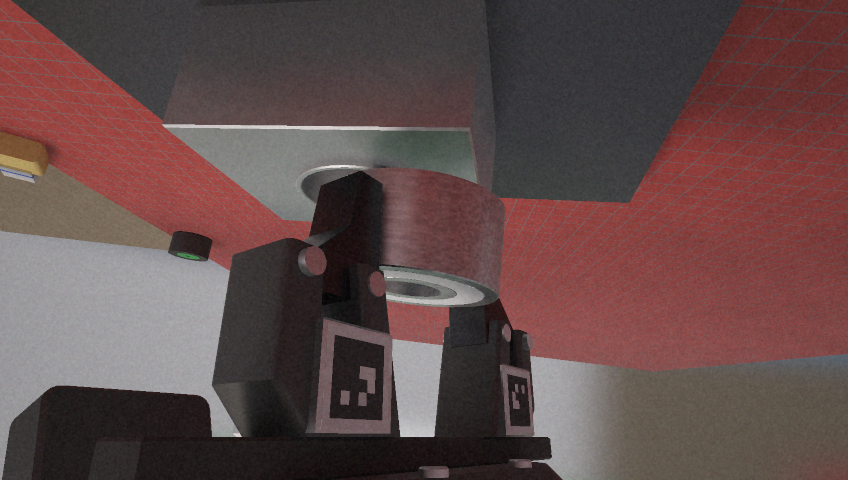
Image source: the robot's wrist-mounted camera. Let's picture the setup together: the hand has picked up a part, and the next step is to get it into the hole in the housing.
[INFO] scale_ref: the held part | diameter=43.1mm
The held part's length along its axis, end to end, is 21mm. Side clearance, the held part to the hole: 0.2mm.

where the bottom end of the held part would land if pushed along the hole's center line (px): [423, 166]
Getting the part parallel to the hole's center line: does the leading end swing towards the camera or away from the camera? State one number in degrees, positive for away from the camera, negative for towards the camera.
0
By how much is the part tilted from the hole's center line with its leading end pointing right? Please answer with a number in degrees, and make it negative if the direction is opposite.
0
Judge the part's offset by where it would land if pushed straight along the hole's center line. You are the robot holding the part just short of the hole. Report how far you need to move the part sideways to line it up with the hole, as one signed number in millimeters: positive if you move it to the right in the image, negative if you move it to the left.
-13.2 mm
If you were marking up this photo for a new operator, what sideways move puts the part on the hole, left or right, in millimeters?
Left, 13.2 mm
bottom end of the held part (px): [418, 206]
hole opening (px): [371, 200]
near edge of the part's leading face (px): [429, 170]
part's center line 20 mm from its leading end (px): [408, 284]
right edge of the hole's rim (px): [439, 210]
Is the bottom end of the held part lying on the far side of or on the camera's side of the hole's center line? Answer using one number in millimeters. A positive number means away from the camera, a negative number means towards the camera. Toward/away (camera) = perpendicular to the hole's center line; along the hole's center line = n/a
-29.9
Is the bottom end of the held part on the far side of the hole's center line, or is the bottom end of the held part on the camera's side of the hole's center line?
camera's side
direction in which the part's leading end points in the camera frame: [0.12, -0.95, 0.29]
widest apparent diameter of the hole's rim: 140 px
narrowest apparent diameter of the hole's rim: 50 px
